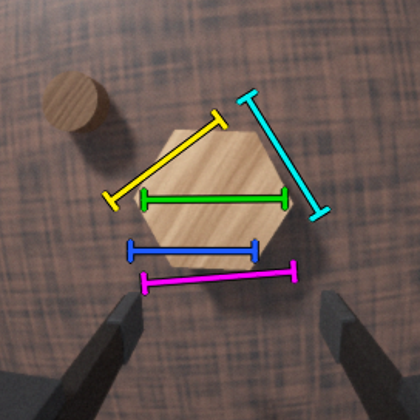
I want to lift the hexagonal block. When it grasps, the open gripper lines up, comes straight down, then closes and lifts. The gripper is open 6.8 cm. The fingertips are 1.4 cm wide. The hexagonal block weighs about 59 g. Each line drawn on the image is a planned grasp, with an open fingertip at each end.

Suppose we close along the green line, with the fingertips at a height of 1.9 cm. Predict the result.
A finger hits the hexagonal block on the way in.
